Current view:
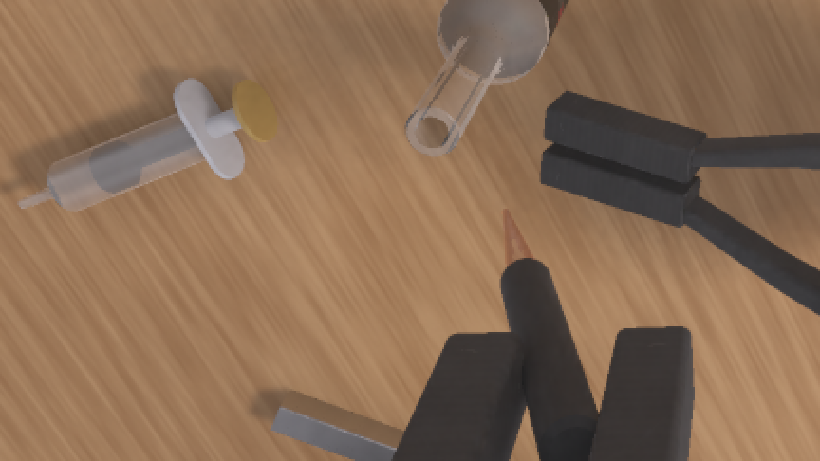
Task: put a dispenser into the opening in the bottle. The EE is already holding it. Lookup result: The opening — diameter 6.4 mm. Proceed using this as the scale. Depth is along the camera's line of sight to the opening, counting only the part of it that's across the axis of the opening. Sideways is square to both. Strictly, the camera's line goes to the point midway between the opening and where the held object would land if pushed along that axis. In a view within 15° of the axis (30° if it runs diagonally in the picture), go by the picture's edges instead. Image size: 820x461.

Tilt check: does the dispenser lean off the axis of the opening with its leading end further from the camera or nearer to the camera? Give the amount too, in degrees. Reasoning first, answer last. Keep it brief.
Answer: Leading end at (505,211)
50 mm back along its center line: (532,306)
If it were straight, that would be at (439,370)
The difference has a component of 85.4 px nearer to the camera
At about 5.91 px/mm, that's 85.4 / 5.91 = 14.5 mm
Its rear end leans asin(14.5 / 50) = 17° that way, so its leading end points further from the camera
Final answer: 17° further
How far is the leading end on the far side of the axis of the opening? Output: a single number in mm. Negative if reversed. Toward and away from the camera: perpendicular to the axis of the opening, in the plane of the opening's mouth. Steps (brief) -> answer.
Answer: Leading end at (505,211), opening at (431,132)
Gap along the axis ≈ 10.8 mm
Pushed straight in, it lands at (516,185)
Its miss has a component of 12.0 px further from the camera
Scale that way ≈ 4.77 px/mm
Offset = 12.0 / 4.77 = 2.5 mm
Final answer: 2.5
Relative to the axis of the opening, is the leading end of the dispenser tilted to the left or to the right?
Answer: Left
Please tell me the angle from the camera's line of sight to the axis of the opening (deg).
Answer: 28
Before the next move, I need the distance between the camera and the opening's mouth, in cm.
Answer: 25.8 cm
